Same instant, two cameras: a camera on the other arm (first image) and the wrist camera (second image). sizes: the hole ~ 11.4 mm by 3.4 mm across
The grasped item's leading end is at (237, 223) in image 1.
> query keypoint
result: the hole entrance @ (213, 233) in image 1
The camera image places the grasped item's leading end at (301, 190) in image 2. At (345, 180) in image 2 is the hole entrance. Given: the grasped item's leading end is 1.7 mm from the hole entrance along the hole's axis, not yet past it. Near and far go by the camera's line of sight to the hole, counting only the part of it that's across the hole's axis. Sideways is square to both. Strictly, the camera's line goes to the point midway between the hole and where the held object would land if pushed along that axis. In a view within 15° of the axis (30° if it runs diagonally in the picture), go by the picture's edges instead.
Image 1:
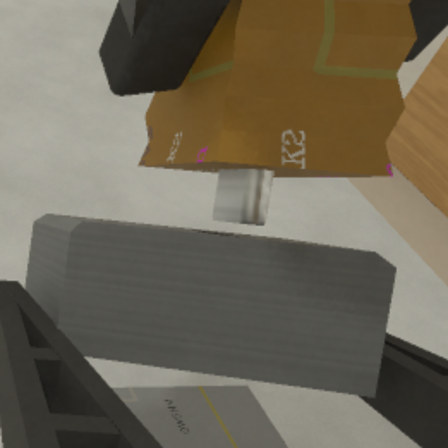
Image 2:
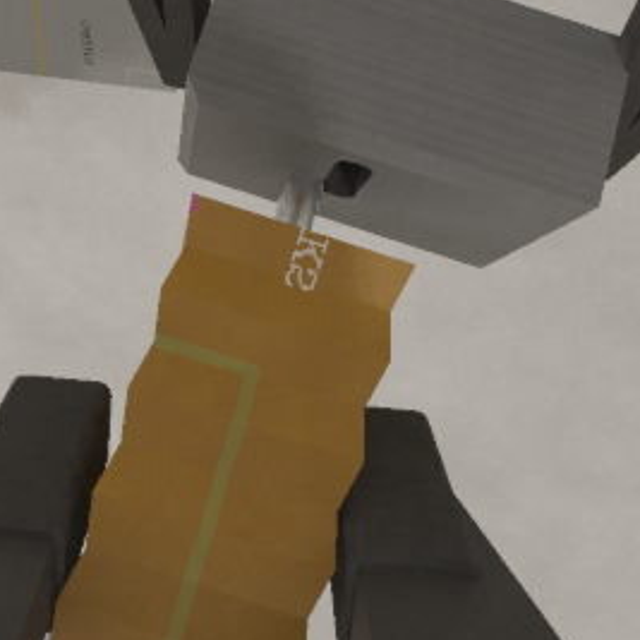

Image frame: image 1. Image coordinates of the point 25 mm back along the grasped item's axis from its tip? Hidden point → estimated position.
(265, 37)

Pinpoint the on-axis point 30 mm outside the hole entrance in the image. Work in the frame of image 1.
(247, 7)

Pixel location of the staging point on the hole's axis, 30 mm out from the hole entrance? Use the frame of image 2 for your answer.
(250, 503)

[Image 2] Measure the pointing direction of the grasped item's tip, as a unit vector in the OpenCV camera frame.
[0.30, -0.92, 0.25]

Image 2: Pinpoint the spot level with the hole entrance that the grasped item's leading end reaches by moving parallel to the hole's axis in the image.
(306, 174)

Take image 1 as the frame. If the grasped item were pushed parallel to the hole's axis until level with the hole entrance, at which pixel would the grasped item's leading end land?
(235, 235)

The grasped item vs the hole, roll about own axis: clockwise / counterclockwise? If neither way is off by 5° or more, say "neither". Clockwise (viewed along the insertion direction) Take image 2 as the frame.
neither

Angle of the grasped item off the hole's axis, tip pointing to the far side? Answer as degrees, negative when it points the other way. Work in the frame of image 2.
0.0

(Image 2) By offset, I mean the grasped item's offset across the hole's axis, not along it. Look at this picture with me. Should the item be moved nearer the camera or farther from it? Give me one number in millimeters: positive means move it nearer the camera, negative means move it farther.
+2 mm

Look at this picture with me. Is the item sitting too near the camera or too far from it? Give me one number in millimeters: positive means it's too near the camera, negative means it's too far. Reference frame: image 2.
-2 mm

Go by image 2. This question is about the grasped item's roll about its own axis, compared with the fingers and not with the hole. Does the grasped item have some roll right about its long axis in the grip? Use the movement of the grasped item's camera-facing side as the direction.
yes

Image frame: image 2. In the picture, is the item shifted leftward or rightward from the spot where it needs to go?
It's shifted leftward.

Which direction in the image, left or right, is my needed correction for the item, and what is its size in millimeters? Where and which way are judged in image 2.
Right, 4 mm
